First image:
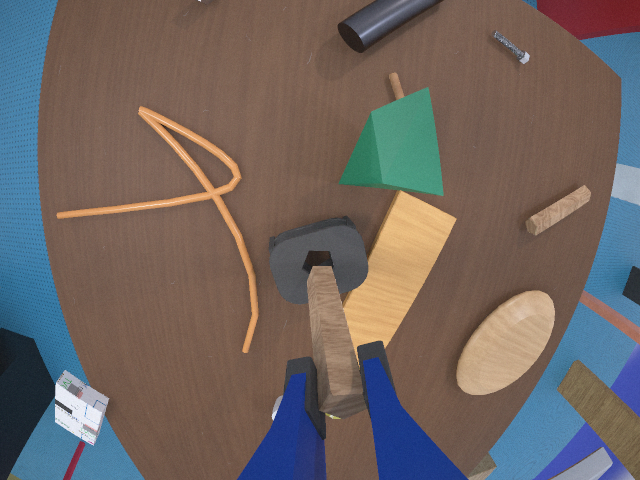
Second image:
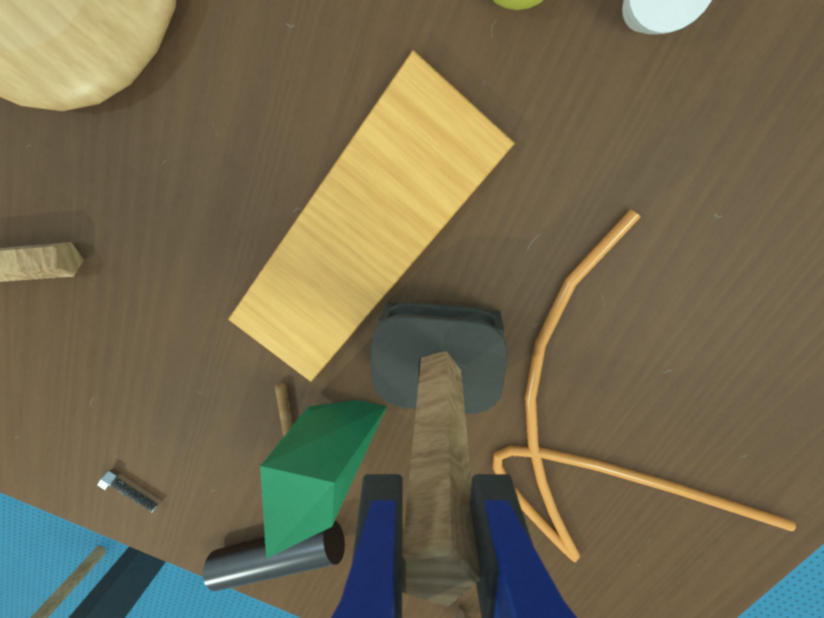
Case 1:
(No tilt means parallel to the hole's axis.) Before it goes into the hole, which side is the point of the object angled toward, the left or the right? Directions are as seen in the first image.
It's angled toward the right.

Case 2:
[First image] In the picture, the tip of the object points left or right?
right

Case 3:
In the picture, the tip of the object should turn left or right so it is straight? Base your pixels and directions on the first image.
left

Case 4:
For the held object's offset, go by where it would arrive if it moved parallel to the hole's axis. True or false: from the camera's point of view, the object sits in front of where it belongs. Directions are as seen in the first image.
False

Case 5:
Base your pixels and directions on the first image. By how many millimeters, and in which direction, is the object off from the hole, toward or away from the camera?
4.8 mm away from the camera
